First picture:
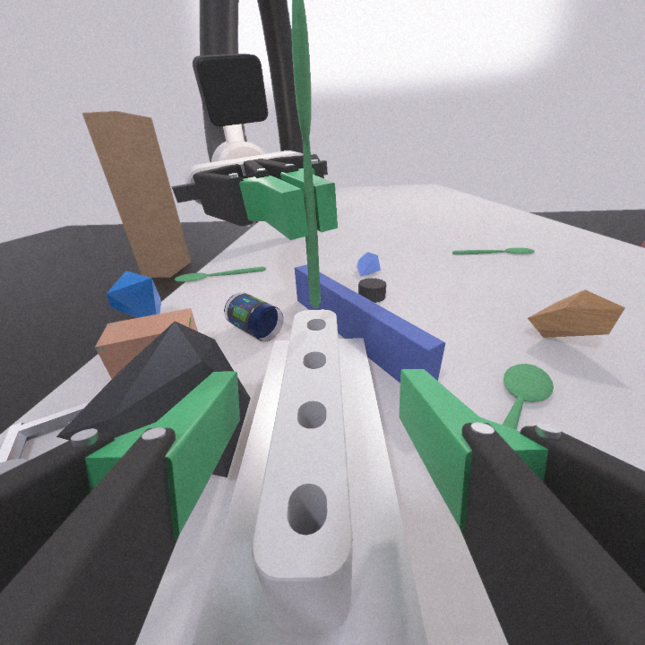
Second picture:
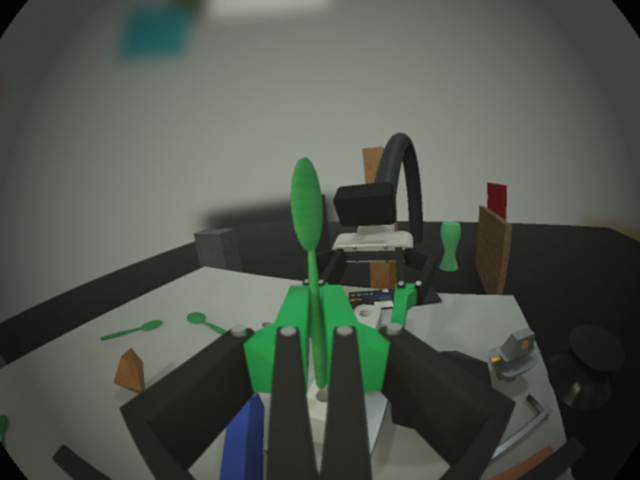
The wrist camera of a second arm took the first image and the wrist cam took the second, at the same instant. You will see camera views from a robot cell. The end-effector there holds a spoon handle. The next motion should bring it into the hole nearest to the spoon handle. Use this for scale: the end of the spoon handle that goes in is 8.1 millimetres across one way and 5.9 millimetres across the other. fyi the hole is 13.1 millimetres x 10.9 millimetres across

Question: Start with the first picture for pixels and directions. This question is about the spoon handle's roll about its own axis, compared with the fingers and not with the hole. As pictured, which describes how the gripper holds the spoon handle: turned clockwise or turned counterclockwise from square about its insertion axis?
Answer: It's held turned clockwise from square.
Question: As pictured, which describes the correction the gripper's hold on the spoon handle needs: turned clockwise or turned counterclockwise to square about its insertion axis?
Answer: It needs to be turned counterclockwise.
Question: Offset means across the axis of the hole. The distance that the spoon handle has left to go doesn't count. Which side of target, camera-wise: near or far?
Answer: Far.
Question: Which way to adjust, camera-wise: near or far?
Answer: Near.
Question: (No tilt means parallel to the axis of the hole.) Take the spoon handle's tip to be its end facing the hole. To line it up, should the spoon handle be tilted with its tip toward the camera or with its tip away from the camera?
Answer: Tilt it 6.6° with its tip toward the camera.
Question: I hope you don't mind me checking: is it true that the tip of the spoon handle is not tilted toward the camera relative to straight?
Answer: Yes
